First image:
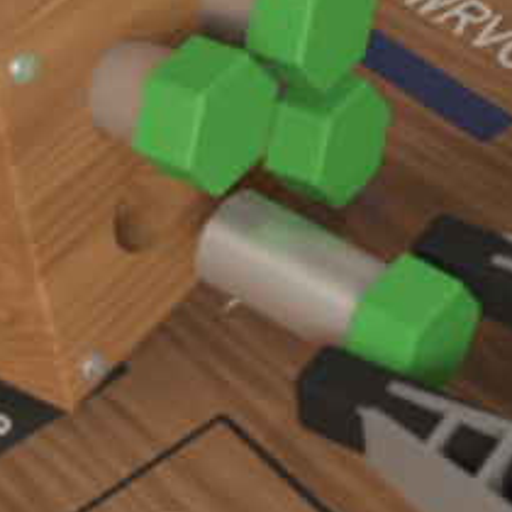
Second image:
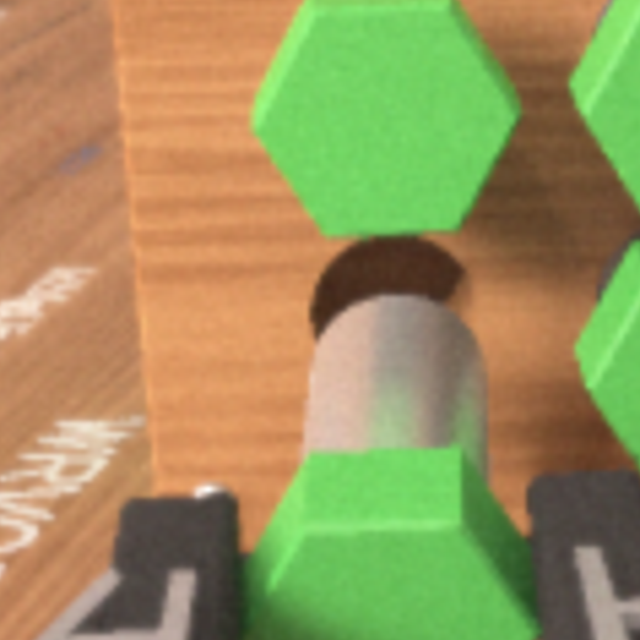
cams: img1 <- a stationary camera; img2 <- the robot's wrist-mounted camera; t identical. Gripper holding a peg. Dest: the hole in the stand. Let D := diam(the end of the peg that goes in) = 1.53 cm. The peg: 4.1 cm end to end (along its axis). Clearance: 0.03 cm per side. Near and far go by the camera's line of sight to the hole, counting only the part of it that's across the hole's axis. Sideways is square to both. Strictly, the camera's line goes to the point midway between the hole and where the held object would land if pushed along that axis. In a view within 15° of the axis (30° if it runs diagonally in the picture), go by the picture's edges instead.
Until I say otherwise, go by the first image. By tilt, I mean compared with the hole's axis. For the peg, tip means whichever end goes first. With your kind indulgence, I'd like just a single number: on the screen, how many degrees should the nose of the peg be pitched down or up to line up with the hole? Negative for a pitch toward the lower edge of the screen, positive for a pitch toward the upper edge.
-7°
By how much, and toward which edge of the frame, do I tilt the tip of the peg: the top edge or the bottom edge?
7° toward the bottom edge
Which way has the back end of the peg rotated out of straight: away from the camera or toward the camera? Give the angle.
Away from the camera, 3°
